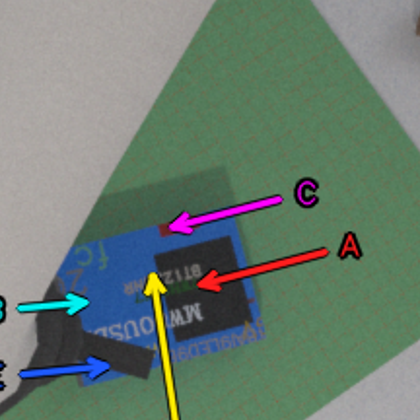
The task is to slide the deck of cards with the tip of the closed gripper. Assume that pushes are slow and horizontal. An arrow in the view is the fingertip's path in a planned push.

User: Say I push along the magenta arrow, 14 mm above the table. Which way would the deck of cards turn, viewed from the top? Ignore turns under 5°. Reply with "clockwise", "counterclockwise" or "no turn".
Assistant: counterclockwise
